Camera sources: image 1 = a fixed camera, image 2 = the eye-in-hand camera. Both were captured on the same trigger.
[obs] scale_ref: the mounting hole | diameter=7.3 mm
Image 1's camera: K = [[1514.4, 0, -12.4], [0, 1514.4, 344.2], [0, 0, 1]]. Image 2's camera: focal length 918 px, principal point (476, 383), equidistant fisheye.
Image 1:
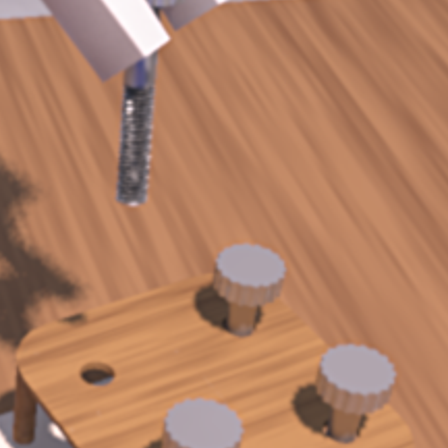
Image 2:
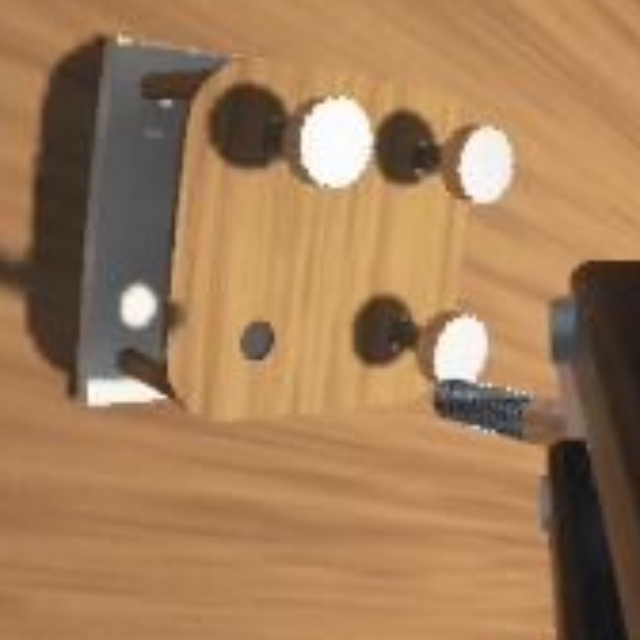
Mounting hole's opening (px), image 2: (257, 340)
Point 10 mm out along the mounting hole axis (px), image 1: (101, 336)
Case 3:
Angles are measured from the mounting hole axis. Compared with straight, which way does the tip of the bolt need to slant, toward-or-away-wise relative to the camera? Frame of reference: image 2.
Toward the camera
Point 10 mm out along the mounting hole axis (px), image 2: (289, 353)
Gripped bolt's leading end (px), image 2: (449, 397)
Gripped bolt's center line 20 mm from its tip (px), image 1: (138, 94)
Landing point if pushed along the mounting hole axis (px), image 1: (109, 380)
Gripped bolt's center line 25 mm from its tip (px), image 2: (553, 425)
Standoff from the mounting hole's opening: 45.0 mm
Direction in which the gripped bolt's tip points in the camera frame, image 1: [-0.03, 0.91, 0.40]
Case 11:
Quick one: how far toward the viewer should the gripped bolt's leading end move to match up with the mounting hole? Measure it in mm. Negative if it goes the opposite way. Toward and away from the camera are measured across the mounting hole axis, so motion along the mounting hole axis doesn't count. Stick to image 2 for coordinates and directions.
2.3
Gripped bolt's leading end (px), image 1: (131, 200)
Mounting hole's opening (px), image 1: (97, 373)
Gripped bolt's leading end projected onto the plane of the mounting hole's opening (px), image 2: (271, 333)
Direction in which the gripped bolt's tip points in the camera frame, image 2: [-0.53, -0.12, 0.84]
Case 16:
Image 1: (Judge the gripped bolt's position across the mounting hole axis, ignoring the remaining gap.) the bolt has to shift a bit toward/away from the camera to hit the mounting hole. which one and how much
away, 1.6 mm
